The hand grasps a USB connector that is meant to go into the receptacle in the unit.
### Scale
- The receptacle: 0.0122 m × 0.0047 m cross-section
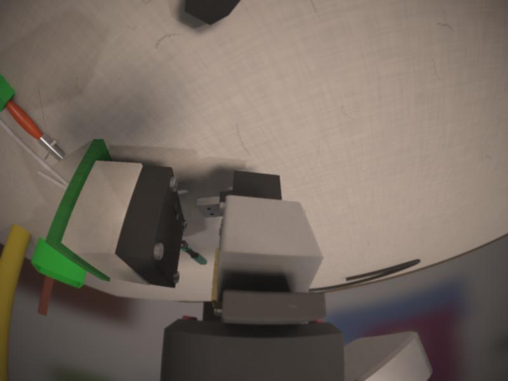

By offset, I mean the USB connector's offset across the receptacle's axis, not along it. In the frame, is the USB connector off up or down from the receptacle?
up
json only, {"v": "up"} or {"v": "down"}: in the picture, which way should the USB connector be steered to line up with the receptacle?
{"v": "down"}
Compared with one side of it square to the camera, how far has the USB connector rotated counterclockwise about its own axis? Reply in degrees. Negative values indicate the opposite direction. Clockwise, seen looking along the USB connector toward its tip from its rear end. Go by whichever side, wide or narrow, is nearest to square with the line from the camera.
-33
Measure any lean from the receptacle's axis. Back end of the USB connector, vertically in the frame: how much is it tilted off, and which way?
10°, up
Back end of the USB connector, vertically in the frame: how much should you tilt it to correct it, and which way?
10°, down
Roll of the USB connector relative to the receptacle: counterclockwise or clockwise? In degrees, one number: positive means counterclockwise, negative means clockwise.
0
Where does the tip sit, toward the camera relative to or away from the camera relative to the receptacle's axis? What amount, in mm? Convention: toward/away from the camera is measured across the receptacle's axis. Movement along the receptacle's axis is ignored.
Unclear from this view: somewhere between 8 mm toward and 3 mm away. I'd look again from closer, or from another side.
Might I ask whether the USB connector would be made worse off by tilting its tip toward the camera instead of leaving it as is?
No
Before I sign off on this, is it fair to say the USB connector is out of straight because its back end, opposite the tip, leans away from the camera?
No
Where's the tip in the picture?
(199, 208)
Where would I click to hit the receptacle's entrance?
(176, 211)
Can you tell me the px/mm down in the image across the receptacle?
1.9
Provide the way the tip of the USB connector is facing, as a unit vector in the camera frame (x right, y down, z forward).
[-0.99, 0.11, 0.07]
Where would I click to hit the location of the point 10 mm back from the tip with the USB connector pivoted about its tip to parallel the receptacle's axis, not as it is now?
(219, 210)
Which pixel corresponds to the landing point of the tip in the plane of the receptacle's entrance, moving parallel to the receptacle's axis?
(175, 206)
